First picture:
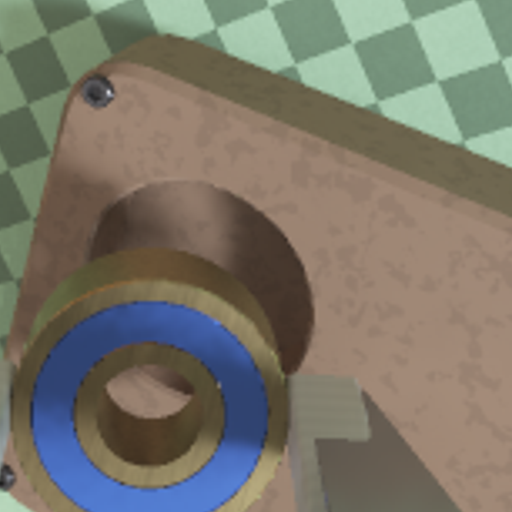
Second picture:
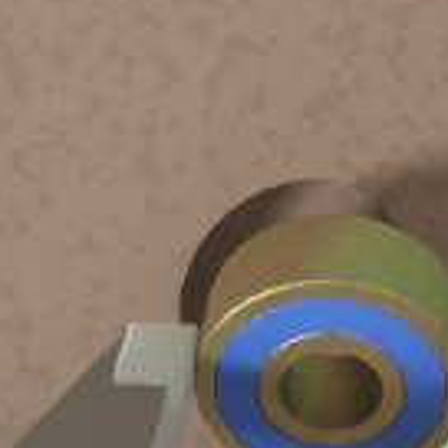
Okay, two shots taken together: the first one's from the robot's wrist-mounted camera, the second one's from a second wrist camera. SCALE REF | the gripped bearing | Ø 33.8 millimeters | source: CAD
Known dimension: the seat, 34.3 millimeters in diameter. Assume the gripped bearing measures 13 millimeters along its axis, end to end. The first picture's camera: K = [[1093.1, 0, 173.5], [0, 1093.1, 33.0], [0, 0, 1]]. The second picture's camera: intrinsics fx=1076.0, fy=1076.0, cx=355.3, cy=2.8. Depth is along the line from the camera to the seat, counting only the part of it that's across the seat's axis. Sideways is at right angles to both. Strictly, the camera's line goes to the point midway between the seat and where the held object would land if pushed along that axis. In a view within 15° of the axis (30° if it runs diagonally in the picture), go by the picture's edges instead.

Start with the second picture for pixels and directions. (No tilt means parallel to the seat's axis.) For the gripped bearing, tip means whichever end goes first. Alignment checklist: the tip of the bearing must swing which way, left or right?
left
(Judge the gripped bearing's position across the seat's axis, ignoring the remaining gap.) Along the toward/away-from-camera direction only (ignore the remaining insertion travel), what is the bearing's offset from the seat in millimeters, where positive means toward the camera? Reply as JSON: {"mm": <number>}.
{"mm": 3.3}
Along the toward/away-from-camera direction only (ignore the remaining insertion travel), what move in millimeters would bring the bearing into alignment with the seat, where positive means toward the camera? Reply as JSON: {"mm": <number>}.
{"mm": -3.3}
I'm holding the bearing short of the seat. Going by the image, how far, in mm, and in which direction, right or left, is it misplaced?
1.9 mm, right
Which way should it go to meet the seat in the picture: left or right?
Left
